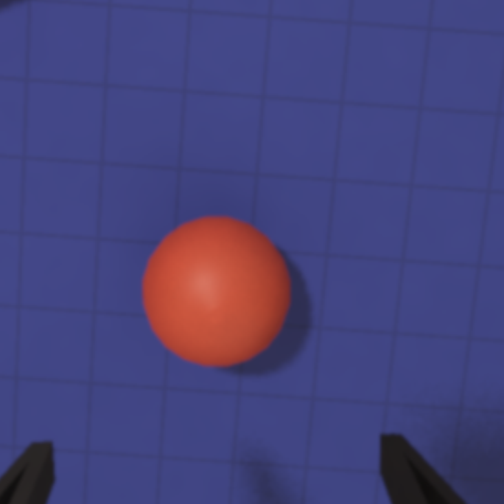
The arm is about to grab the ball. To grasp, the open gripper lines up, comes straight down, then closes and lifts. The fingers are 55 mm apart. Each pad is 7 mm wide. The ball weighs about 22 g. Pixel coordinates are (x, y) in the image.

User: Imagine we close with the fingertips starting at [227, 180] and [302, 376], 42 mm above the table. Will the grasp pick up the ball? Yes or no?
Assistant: No
